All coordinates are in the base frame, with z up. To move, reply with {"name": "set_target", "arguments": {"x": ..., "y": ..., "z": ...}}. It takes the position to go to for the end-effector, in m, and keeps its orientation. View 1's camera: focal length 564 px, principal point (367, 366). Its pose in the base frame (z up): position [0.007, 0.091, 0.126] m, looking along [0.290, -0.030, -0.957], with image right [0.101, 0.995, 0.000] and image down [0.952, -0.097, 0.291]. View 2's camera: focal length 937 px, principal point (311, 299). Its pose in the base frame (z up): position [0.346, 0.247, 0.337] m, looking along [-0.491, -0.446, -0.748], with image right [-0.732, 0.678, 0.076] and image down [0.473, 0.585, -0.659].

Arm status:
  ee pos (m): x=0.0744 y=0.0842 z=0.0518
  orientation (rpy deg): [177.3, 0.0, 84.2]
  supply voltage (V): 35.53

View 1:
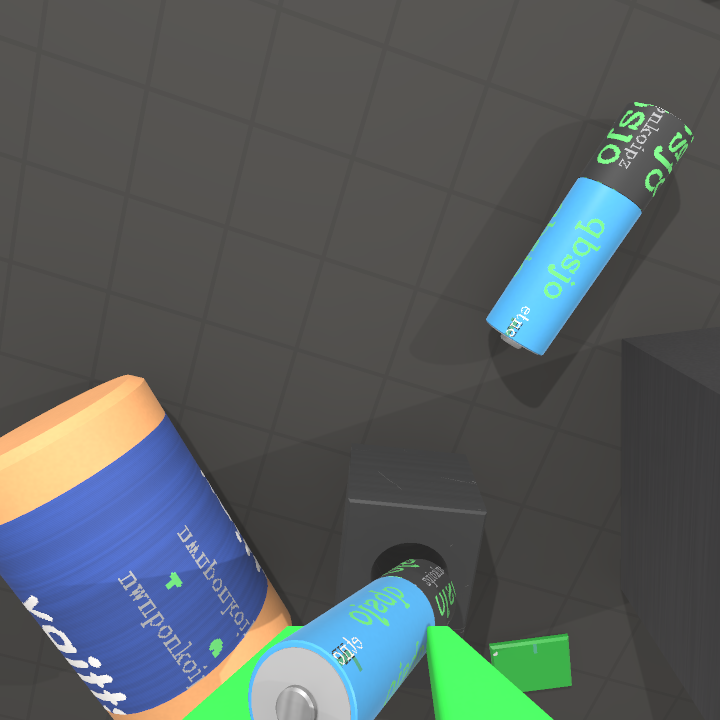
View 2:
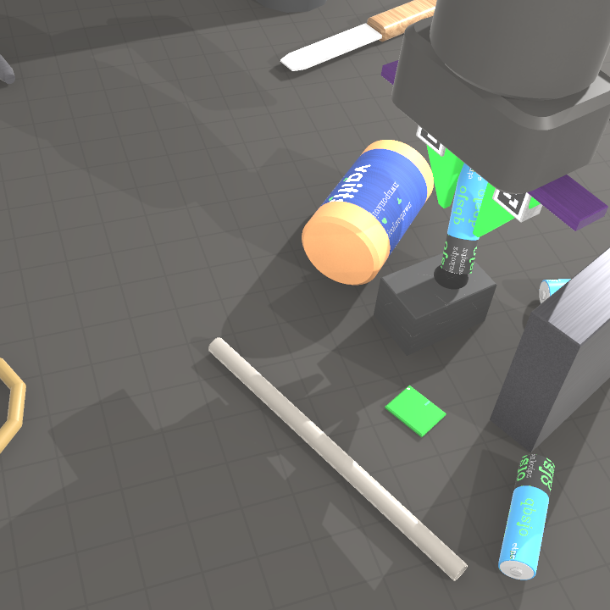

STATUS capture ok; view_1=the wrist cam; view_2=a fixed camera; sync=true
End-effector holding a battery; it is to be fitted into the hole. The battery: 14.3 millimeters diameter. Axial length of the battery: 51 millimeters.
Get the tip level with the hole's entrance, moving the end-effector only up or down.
{"name": "set_target", "arguments": {"x": 0.0744, "y": 0.0842, "z": 0.0459}}
